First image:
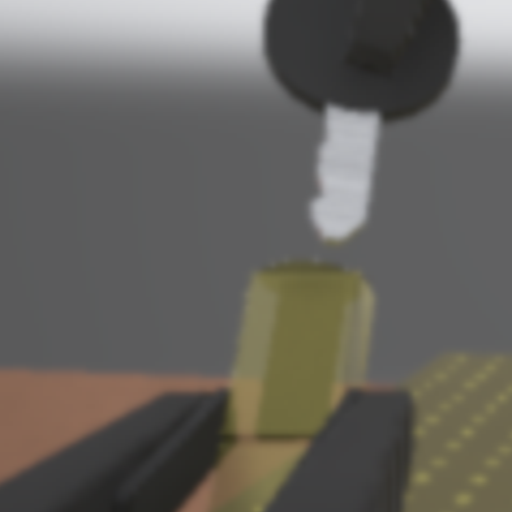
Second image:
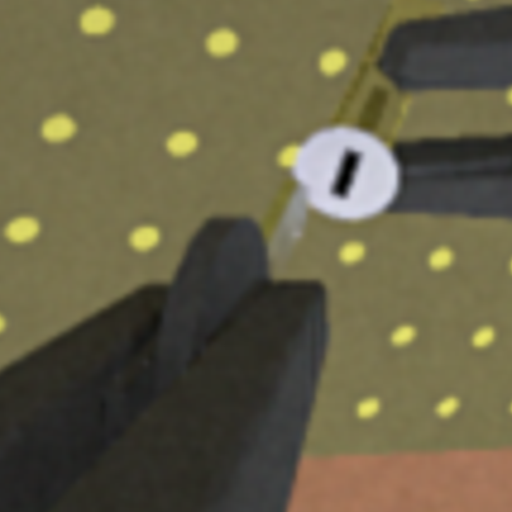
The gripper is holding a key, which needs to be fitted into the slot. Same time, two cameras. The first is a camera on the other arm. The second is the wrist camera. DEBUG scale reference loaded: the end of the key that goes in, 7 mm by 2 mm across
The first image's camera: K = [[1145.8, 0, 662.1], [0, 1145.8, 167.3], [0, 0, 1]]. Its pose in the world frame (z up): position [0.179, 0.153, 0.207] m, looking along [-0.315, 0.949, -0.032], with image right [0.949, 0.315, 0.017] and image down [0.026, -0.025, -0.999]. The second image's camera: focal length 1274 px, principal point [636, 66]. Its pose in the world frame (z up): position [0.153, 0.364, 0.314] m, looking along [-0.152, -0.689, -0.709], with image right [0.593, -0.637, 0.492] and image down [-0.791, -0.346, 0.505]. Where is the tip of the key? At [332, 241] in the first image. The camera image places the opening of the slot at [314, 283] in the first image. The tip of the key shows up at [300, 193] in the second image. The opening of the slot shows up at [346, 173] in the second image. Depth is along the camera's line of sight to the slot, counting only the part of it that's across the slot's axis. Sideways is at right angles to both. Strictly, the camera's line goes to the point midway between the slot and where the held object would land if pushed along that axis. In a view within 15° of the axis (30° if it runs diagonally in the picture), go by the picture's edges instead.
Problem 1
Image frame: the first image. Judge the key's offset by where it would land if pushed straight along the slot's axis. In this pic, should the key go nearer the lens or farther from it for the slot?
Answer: Nearer
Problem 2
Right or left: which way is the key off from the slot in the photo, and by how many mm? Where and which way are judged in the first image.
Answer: Right, 1.3 mm
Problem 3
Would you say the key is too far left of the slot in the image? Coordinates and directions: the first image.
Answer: No
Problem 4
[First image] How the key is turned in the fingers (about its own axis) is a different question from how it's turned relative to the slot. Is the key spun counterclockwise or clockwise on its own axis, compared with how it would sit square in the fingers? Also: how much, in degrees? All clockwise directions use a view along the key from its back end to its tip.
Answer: Clockwise, 4°
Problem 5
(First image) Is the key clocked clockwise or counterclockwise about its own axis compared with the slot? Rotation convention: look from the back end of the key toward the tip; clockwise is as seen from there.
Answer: Counterclockwise
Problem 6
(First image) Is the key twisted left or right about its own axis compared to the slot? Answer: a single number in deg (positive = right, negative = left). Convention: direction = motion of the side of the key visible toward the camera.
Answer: +19
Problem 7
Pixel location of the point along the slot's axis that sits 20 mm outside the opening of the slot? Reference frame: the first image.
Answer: [337, 141]
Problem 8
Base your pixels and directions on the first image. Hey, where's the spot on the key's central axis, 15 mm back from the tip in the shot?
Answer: [347, 140]
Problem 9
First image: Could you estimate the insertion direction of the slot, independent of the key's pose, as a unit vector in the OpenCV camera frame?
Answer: [0.00, 0.87, -0.50]
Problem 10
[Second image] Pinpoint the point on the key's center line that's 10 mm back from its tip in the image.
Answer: [278, 236]
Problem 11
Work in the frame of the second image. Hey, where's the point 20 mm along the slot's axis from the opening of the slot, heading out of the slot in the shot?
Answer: [309, 258]
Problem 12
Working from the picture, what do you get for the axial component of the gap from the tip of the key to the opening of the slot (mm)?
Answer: 7.7 mm
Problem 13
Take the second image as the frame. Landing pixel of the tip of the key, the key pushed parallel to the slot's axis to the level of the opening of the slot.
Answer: [314, 163]
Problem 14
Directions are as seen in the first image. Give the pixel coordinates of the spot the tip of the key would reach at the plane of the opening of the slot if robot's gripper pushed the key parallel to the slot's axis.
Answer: [323, 297]
